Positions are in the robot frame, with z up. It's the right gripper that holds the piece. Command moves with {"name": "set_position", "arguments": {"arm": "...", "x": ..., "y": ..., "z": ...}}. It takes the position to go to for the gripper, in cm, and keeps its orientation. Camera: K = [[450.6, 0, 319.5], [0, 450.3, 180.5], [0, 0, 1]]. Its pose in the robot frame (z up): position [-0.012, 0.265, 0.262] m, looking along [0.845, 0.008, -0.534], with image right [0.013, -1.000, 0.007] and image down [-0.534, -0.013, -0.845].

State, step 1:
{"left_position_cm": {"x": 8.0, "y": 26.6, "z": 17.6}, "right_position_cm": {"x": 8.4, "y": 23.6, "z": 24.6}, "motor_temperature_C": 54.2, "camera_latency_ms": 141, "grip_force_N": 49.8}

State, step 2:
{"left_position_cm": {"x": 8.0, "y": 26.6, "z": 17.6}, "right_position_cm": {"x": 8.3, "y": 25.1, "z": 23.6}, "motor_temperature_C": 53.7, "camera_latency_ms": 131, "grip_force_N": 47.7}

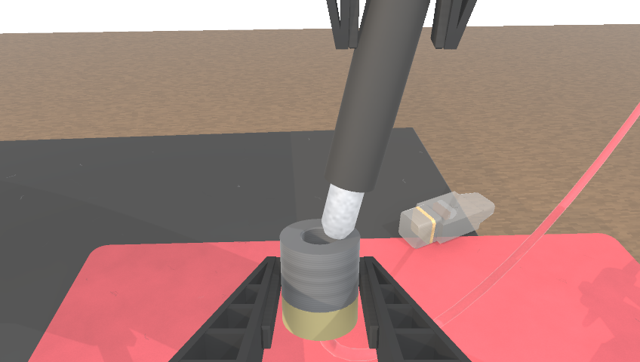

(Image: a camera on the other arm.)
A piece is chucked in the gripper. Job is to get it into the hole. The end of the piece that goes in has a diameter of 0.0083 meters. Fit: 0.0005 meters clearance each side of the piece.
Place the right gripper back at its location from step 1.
{"name": "set_position", "arguments": {"arm": "right", "x": 8.4, "y": 23.6, "z": 24.6}}

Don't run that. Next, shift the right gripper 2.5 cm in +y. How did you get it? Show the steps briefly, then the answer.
Now at {"x": 8.3, "y": 25.1, "z": 23.6}
Move by {"x": 0.0, "y": 2.5, "z": 0.0}
x: 8.3 + 0.0 = 8.3
y: 25.1 + 2.5 = 27.6
z: 23.6 + 0.0 = 23.6
So: {"name": "set_position", "arguments": {"arm": "right", "x": 8.3, "y": 27.6, "z": 23.6}}

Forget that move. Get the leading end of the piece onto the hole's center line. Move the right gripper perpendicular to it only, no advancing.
{"name": "set_position", "arguments": {"arm": "right", "x": 8.3, "y": 25.5, "z": 23.6}}

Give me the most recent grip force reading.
47.7 N
